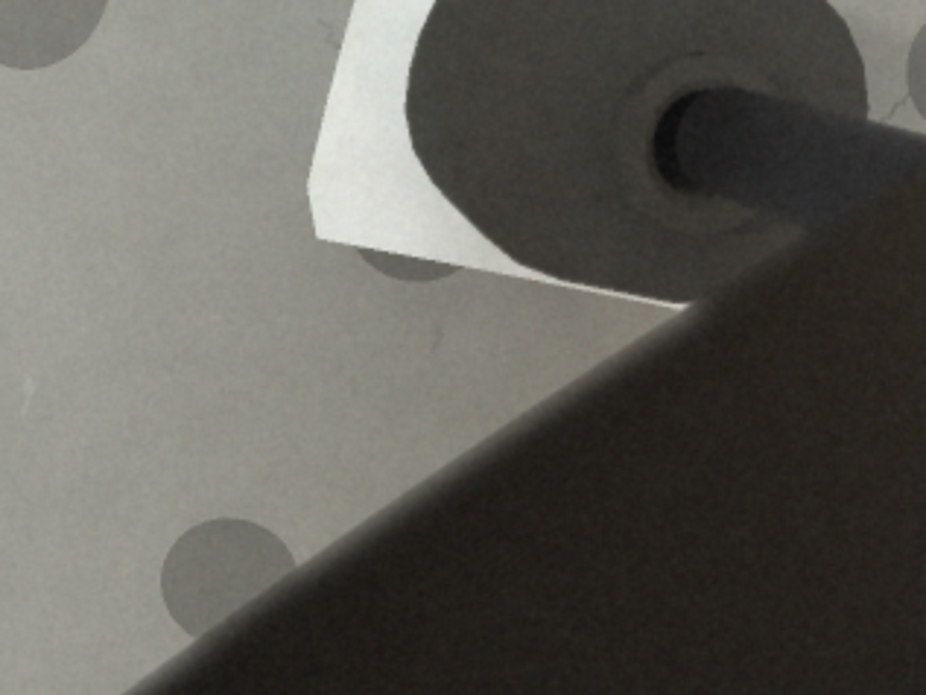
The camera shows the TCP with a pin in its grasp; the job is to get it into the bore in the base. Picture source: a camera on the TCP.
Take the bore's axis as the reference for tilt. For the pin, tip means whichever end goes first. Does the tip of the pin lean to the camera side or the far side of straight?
It leans to the camera side, by 2°.
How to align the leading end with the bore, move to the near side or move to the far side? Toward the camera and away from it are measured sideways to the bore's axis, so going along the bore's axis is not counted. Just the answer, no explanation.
Far side
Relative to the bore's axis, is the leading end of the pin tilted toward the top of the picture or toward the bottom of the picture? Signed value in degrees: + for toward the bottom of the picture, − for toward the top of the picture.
-1
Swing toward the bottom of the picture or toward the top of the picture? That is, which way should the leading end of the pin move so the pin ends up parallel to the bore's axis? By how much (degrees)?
Down, 1°
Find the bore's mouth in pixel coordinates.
(708, 145)
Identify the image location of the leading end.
(723, 138)
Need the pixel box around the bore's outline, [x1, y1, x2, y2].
[656, 90, 759, 199]
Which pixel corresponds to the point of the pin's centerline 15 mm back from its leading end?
(831, 176)
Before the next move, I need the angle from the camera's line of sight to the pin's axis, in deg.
25°
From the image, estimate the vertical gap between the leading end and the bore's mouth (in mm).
6.5 mm
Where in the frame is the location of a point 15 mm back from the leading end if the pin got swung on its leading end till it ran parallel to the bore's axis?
(823, 168)
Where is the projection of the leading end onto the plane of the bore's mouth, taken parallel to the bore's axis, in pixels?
(689, 128)
